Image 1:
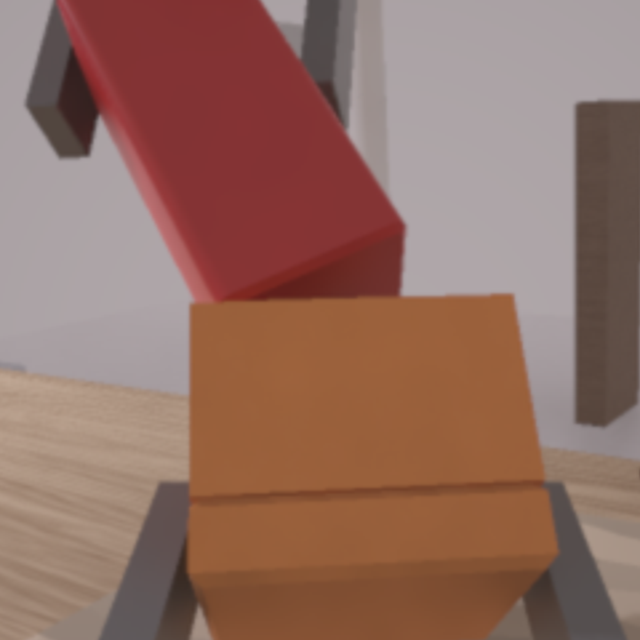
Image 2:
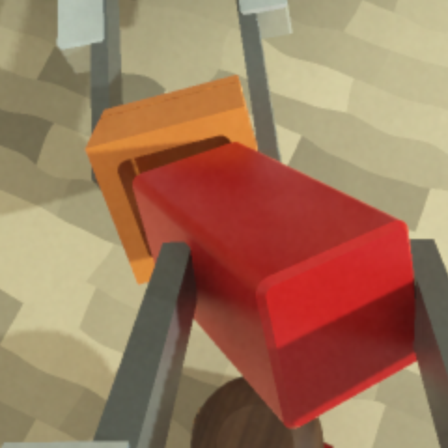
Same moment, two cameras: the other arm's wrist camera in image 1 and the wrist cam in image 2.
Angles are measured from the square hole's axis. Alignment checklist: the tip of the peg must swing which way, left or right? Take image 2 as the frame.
right

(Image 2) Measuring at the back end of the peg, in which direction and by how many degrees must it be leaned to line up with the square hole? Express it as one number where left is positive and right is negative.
+22°

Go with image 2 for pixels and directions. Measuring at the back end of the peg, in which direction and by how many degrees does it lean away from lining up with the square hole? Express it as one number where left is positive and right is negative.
-22°

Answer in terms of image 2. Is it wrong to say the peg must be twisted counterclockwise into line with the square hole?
No

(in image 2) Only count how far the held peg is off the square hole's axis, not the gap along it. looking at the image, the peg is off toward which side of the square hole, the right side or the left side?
the right side

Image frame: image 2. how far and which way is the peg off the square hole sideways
3.0 mm right

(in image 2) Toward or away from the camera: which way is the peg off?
Toward the camera

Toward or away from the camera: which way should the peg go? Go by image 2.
Away from the camera

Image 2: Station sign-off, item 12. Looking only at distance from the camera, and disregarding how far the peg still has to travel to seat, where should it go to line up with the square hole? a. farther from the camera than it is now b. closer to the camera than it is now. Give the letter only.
a

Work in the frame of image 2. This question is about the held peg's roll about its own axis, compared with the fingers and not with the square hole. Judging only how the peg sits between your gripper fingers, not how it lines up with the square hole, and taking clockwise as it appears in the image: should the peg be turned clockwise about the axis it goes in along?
Yes

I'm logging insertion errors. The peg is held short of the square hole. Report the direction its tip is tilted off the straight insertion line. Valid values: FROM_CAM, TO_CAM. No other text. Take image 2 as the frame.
FROM_CAM
